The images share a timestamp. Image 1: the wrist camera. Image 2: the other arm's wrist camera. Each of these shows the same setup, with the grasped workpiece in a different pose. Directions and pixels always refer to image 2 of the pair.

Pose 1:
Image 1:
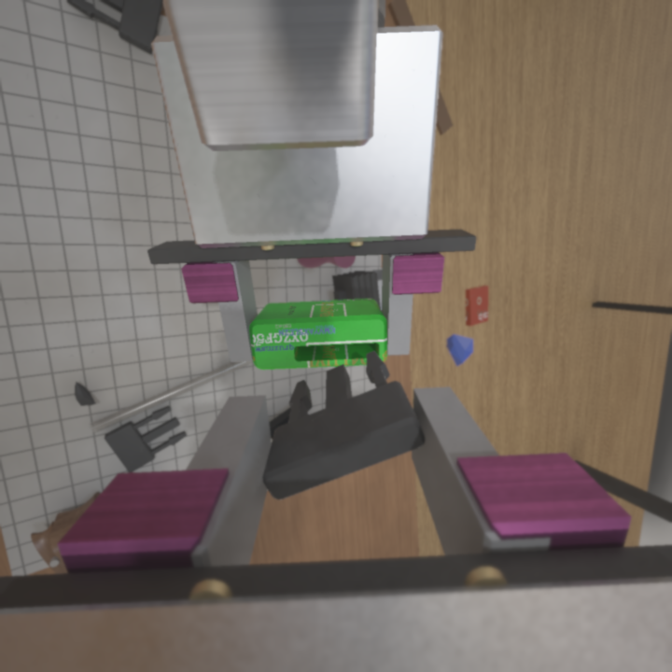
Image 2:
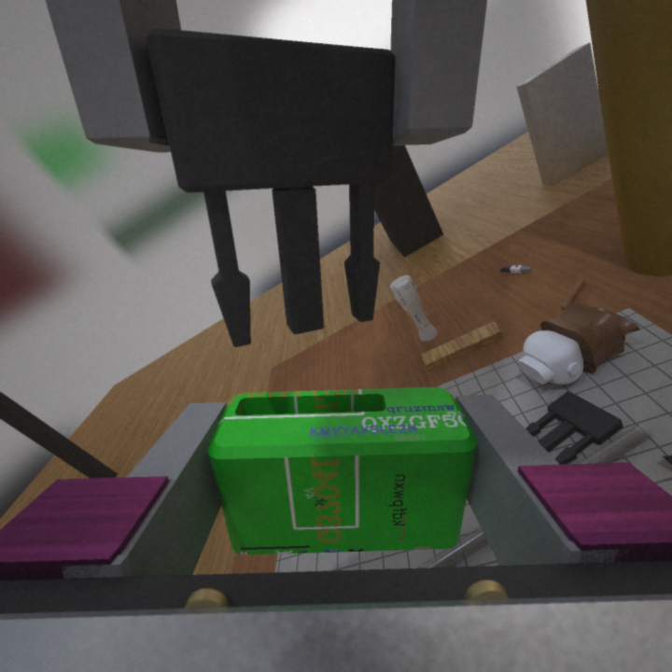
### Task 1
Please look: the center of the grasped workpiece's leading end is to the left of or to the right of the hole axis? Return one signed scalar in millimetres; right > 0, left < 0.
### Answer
0
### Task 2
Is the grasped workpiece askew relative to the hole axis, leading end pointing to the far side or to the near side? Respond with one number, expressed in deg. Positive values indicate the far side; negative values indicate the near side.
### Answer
1
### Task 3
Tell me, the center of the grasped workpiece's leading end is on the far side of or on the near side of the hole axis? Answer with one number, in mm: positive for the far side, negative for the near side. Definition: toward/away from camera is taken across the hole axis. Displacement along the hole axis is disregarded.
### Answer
0

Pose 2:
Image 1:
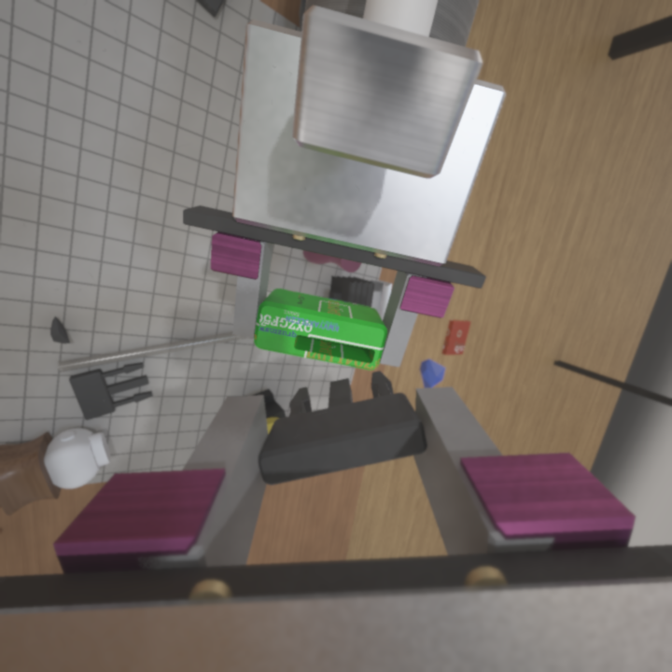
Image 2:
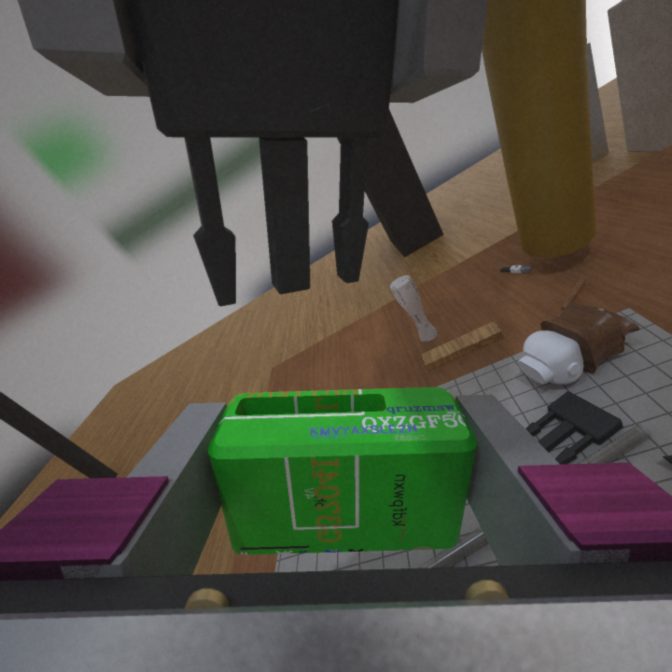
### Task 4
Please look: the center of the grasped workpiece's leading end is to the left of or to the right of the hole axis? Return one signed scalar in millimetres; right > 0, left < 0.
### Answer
-3
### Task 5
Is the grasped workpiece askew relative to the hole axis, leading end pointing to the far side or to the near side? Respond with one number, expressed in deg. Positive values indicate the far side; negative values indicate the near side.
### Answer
9
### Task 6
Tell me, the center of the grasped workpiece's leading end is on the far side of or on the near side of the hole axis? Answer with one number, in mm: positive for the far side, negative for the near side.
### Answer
4

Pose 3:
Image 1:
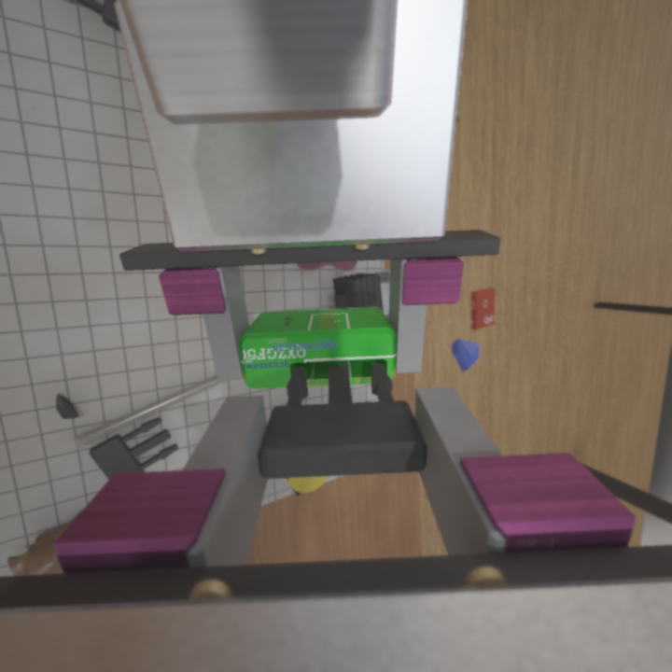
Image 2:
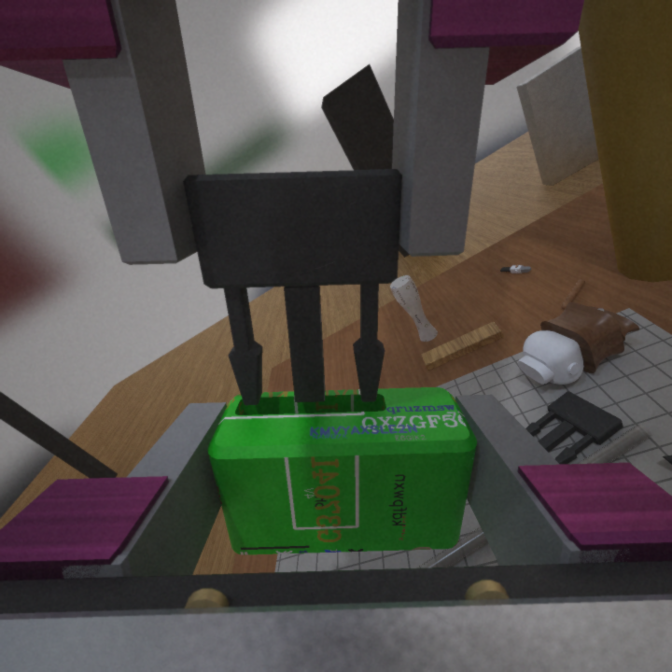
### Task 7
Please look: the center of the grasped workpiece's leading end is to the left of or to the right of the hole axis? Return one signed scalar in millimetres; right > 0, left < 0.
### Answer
0
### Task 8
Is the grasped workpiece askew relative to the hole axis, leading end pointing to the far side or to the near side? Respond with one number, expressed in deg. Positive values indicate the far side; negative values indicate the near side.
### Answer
0
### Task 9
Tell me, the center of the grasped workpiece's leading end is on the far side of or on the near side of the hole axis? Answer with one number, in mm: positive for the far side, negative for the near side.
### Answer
0

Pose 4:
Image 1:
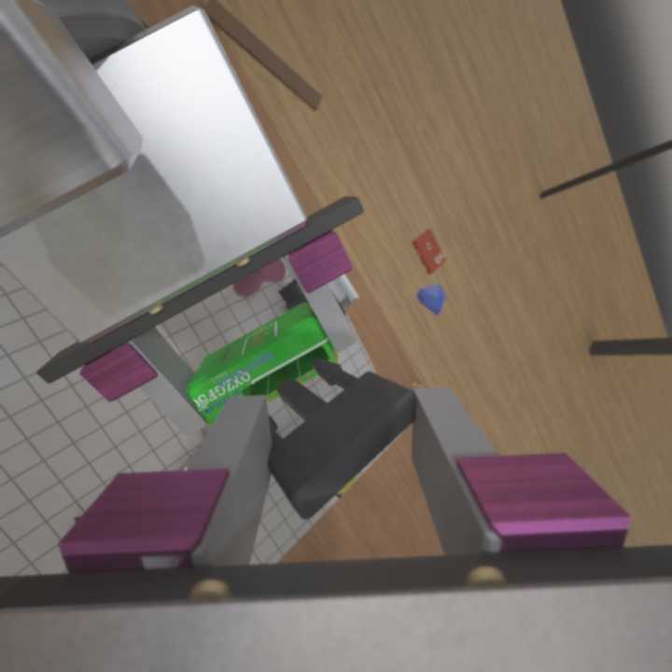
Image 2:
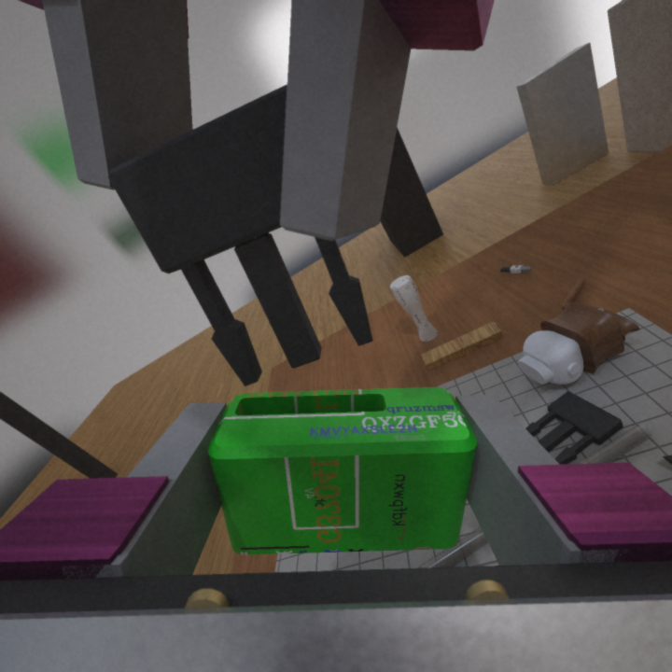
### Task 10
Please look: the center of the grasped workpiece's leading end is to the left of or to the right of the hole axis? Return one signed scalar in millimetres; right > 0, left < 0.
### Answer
0
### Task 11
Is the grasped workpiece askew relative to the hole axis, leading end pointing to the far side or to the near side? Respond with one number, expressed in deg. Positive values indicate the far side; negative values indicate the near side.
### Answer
-7
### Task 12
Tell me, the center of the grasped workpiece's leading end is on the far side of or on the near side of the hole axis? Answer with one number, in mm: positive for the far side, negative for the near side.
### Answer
0

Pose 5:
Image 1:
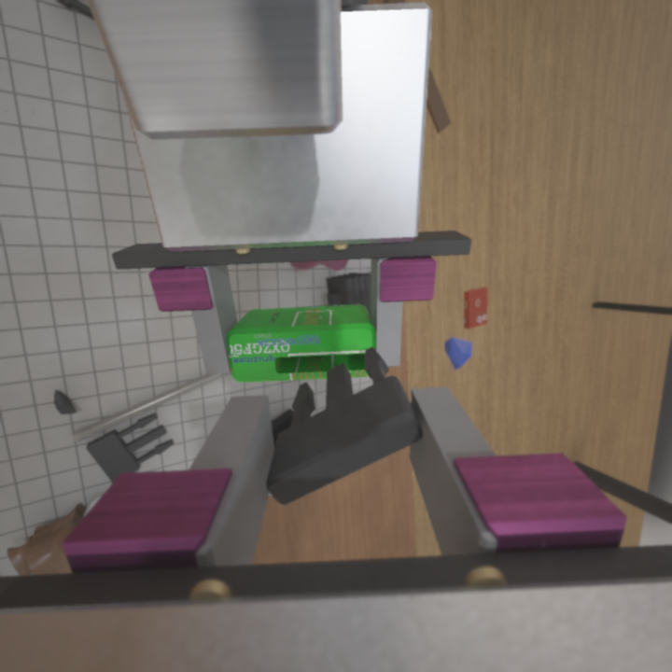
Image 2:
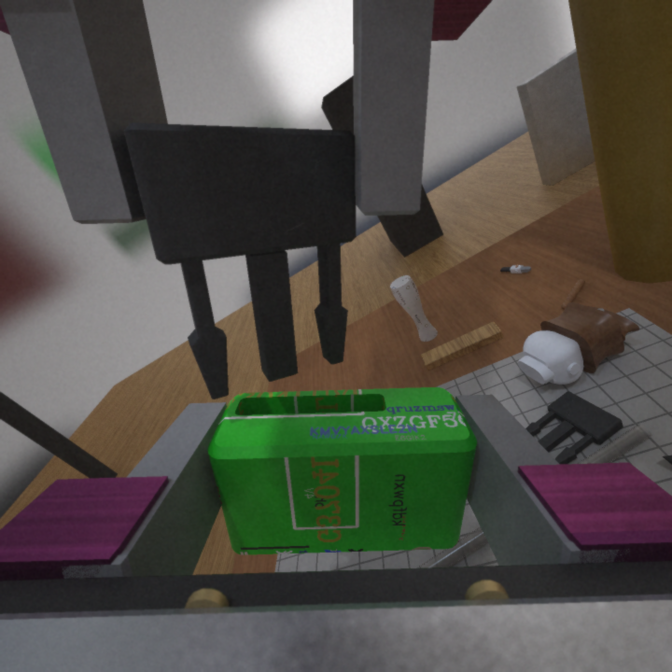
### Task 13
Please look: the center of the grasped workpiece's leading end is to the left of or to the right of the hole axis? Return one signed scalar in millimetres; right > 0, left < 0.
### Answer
-7
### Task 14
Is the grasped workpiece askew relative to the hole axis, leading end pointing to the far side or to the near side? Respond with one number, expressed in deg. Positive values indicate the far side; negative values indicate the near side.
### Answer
0
